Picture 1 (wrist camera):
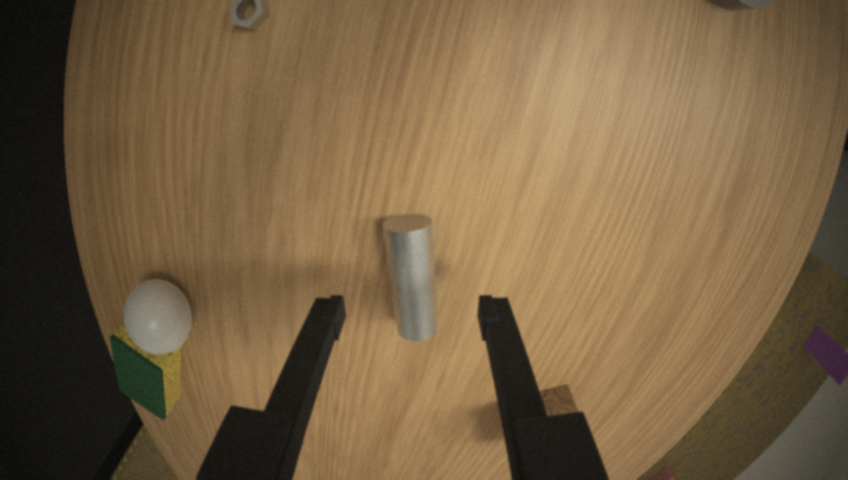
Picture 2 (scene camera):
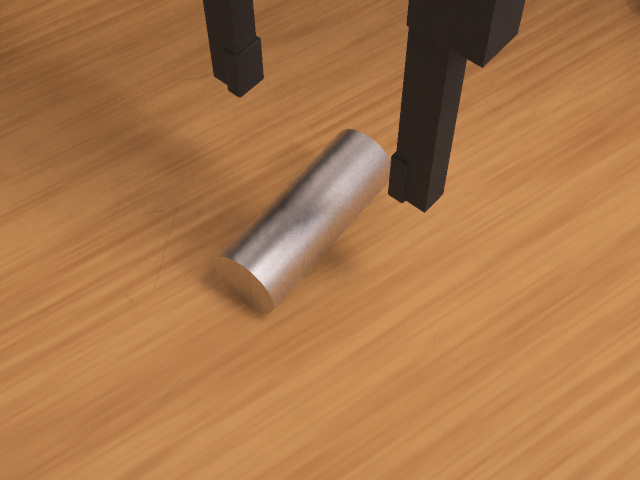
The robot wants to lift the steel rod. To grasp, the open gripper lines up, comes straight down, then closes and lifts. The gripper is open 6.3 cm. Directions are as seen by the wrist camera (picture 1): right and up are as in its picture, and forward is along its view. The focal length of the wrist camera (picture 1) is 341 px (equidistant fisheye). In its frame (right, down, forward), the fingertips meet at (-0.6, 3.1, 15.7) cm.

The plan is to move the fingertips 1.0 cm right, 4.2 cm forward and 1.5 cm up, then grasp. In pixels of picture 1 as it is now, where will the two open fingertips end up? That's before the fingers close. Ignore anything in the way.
(377, 267) and (484, 266)

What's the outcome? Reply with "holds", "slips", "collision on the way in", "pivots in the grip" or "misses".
holds

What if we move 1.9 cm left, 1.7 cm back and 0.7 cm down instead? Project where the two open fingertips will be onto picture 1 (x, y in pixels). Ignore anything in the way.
(295, 325) and (438, 328)

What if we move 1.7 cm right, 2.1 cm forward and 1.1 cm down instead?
(385, 319) and (502, 317)
